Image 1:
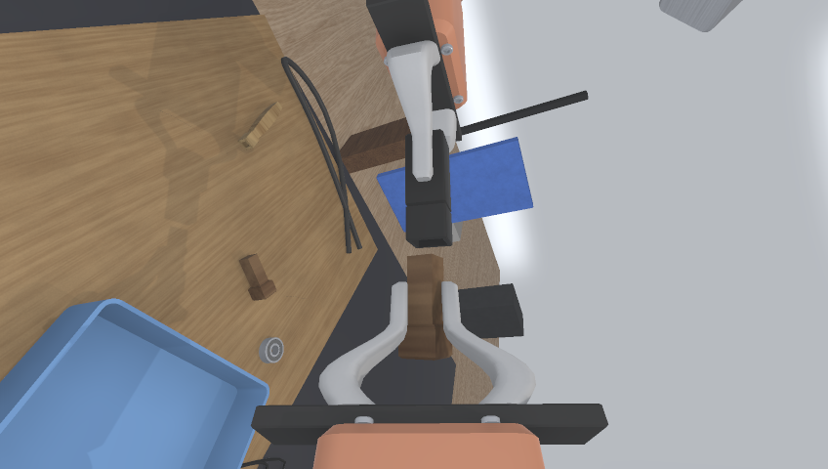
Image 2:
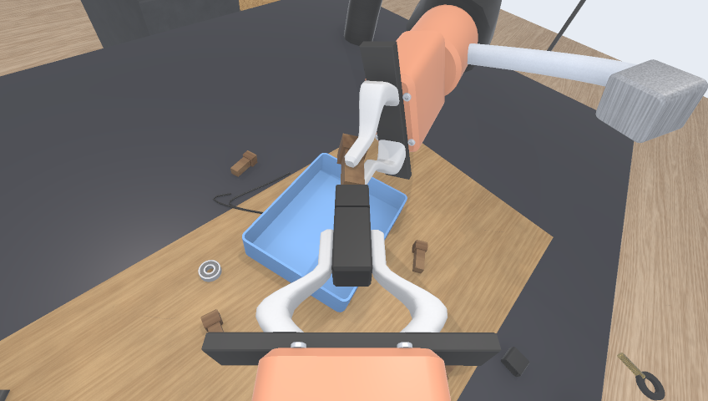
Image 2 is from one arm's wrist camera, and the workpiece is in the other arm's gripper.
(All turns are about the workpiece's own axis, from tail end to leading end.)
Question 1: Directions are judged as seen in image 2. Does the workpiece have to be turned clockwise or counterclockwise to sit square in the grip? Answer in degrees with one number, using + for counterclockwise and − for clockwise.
+27
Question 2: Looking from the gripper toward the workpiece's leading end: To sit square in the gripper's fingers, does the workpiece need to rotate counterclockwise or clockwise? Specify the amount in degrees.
clockwise, 27°
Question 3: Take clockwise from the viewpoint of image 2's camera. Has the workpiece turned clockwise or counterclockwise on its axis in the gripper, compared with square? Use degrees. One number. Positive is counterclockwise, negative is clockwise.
-27
